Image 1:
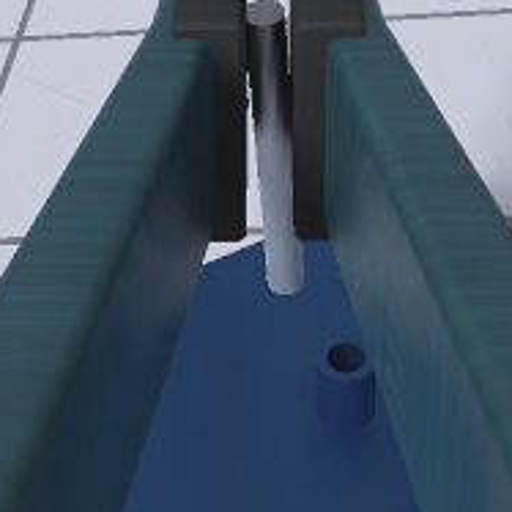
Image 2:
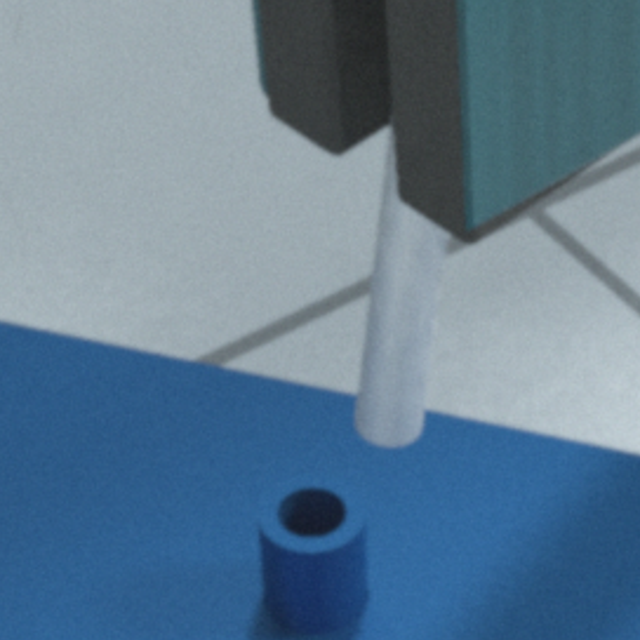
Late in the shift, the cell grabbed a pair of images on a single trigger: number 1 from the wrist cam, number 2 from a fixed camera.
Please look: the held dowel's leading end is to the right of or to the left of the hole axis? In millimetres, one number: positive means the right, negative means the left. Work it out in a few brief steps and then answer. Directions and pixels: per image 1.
Tip at (285, 280), hole at (346, 357)
Gap along the axis ≈ 13.0 mm
Pushed straight in, it lands at (287, 363)
Its miss has a component of 58.7 px to the left
Scale that way ≈ 8.25 px/mm
Offset = 58.7 / 8.25 = 7.1 mm
Answer: -7.1
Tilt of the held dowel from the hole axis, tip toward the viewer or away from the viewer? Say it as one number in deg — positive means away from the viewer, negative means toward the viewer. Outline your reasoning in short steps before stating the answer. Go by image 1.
If it were straight, the held dowel would be seen about 47° from end-on
It's seen about 41° from end-on
Its tail end leans 47 - 41 = 6° toward the viewer, so its tip points away from the viewer
Answer: 6
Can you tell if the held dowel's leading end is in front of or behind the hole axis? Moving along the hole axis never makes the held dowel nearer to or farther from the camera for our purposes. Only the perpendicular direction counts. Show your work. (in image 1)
Image 1: tip at (285, 280), hole at (346, 357)
Image 2: tip at (388, 423), hole at (311, 512)
Let g be the gap along the axis, d the offset away from image 1's camera, and s the offset to the right in image 1
s ≈ -7.1 mm
In image 1 it looks 8.3 mm out along the axis: 0.7 g + 0.72 d + 0.02 s = 8.3
In image 2 it looks 5.4 mm out along the axis: 0.69 g - 0.45 d + 0.57 s = 5.4
Solving: g = 13.1 mm, d = -1.0 mm
Answer: in front
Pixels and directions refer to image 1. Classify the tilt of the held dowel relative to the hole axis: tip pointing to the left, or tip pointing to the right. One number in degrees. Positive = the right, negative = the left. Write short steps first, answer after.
Tip at (285, 280)
30 mm back along its center line: (270, 85)
If it were straight, that would be at (282, 65)
The difference has a component of 11.7 px to the left
At about 9.42 px/mm, that's 11.7 / 9.42 = 1.2 mm
Its tail end leans asin(1.2 / 30) = 2° that way, so its tip points to the right
Answer: 2
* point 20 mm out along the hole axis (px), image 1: (347, 228)
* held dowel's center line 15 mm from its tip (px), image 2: (411, 240)
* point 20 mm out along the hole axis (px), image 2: (301, 293)
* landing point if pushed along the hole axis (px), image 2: (391, 563)
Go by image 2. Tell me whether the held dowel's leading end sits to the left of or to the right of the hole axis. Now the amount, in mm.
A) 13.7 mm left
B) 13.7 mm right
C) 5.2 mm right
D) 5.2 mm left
C
